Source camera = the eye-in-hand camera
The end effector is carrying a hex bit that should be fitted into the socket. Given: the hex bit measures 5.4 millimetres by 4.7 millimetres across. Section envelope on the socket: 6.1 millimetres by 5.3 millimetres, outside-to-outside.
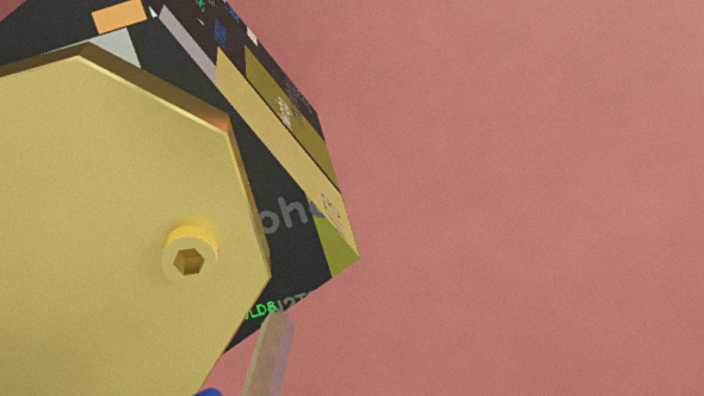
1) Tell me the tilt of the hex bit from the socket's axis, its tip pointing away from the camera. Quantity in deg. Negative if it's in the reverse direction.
+7
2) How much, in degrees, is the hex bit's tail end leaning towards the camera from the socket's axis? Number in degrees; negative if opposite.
+7
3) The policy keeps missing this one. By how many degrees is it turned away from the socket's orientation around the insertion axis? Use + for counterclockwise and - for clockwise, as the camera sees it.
-10°
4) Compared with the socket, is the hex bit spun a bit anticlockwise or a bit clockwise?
clockwise
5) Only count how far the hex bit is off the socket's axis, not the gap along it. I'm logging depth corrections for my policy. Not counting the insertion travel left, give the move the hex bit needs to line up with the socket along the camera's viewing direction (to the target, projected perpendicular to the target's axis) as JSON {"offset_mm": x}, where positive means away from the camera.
{"offset_mm": -0.8}
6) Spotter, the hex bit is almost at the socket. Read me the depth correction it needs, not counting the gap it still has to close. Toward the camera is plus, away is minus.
+0.8 mm
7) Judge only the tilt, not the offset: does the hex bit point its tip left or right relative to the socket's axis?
Right
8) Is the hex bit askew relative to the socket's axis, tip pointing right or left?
Right
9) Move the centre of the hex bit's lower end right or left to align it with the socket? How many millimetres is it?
15.7 mm left
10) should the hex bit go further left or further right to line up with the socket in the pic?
further left
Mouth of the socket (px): [188, 261]
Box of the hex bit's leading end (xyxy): [262, 310, 294, 339]
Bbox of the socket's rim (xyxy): [173, 248, 204, 275]
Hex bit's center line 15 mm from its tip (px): [266, 371]
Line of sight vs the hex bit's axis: 27°
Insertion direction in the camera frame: [0.00, -0.25, 0.97]
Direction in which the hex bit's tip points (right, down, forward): [0.17, -0.13, 0.98]
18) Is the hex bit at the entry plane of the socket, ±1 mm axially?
No
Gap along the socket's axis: 19.1 mm
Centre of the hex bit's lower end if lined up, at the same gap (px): [182, 320]
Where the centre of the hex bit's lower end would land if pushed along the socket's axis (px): [273, 266]
